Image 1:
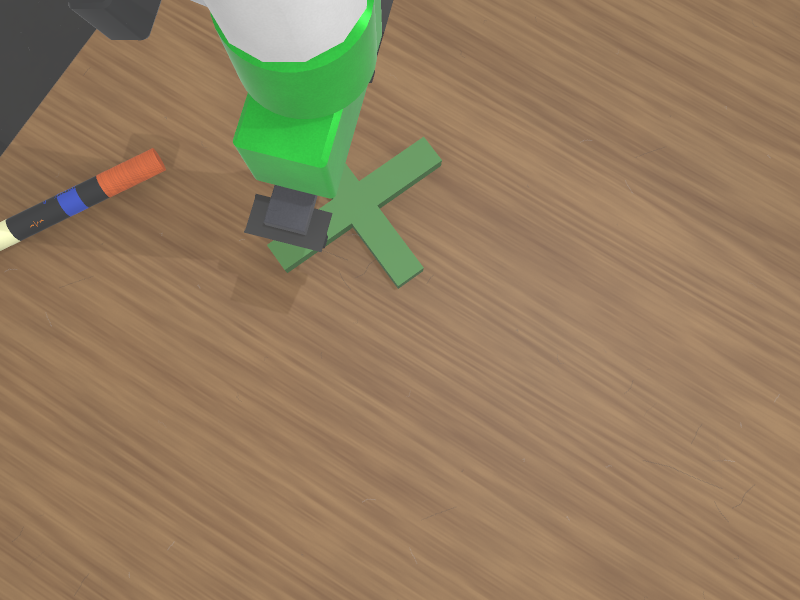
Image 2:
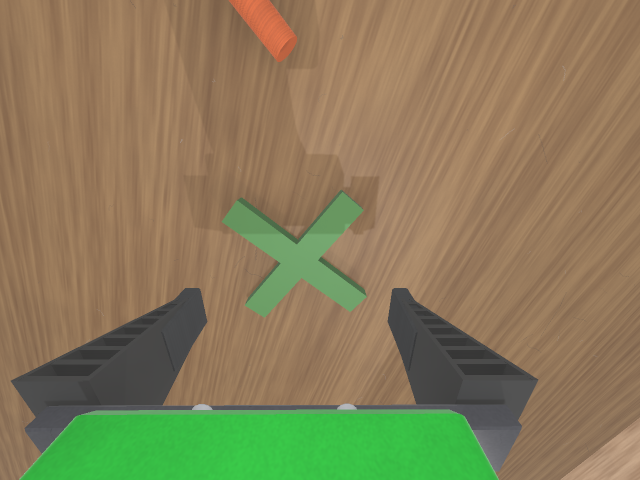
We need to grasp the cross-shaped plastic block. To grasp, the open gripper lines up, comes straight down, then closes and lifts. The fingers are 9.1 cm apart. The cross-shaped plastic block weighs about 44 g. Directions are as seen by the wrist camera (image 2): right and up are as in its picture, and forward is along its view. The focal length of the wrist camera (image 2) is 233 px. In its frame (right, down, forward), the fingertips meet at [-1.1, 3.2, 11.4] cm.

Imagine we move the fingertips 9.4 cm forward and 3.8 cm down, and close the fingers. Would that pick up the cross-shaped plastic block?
No.

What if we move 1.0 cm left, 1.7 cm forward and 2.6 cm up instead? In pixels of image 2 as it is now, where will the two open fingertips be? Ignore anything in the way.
[200, 250] and [362, 250]

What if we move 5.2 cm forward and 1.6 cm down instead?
[240, 307] and [367, 307]
